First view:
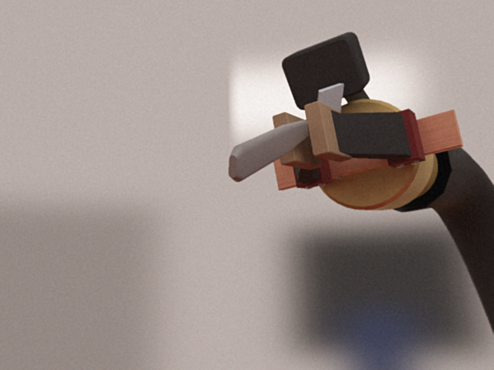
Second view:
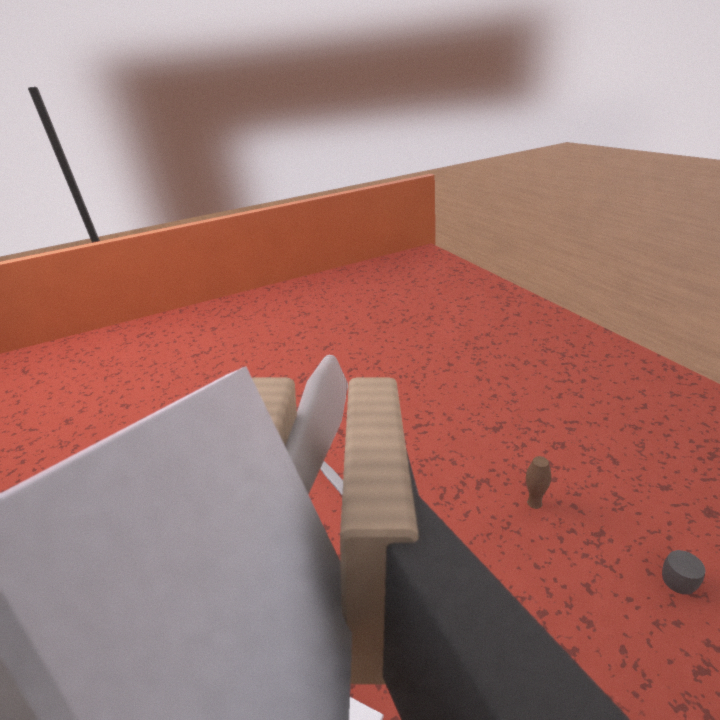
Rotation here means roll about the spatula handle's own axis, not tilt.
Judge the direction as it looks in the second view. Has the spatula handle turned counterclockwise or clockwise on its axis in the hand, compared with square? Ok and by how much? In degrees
24 deg counterclockwise
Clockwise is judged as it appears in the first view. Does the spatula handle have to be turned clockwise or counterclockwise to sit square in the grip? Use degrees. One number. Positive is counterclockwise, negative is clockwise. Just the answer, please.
24
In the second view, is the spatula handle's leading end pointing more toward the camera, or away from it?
Away
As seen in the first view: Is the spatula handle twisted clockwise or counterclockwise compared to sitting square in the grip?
Clockwise
